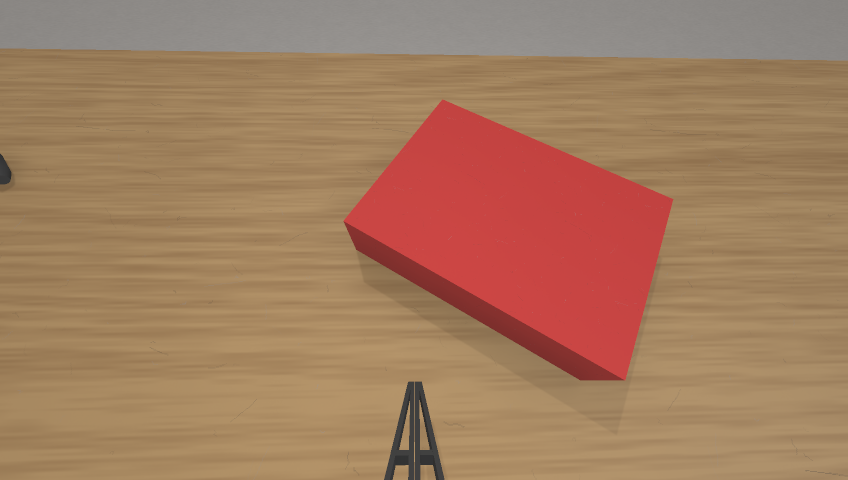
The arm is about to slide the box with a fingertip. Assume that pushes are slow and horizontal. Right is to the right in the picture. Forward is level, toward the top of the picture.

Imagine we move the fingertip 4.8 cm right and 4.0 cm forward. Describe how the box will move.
It slides, and turns counterclockwise by about 10° (seen from above).

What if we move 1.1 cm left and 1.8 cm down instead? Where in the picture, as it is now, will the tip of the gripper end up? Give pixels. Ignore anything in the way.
(390, 385)
